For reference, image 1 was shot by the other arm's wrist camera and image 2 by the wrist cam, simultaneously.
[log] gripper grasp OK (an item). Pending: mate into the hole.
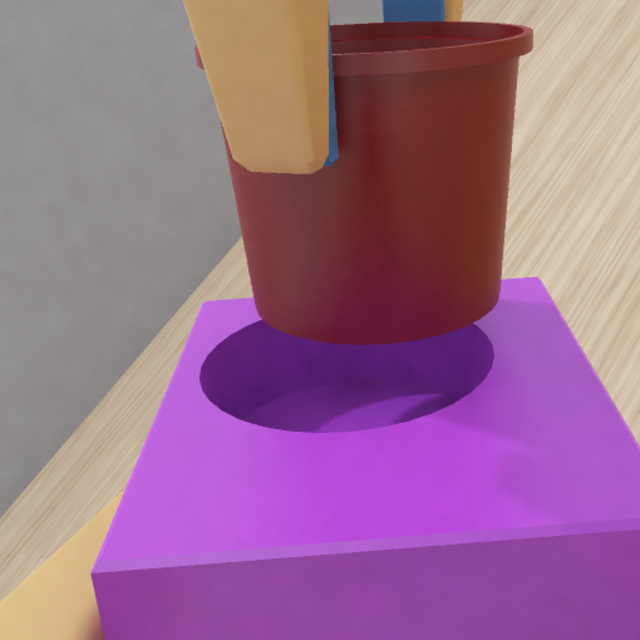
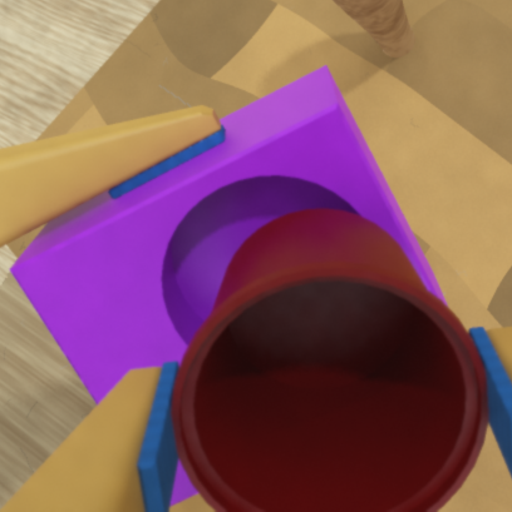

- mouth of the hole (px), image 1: (347, 355)
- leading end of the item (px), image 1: (377, 292)
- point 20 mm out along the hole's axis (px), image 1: (334, 202)
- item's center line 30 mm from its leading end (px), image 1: (365, 56)
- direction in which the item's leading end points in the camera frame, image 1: [0.04, 0.94, 0.34]
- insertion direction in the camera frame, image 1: [0.06, 0.94, 0.34]
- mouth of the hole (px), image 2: (273, 281)
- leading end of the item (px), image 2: (319, 302)
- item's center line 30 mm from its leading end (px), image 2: (330, 405)
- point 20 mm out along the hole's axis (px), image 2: (271, 337)
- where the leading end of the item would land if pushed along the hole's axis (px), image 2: (318, 287)
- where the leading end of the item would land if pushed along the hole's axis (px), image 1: (380, 333)
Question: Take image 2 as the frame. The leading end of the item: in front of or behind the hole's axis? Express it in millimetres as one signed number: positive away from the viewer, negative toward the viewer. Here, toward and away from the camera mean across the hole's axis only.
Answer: 1.3
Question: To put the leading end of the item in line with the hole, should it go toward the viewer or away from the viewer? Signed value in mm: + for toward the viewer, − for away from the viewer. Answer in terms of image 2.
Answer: 1.3
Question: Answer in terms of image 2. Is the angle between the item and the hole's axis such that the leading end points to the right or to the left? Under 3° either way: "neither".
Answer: neither
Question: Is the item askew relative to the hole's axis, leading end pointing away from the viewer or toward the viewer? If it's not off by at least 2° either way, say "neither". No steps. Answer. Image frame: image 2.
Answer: neither
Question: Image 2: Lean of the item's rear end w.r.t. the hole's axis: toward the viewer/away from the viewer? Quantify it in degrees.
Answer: away, 1°
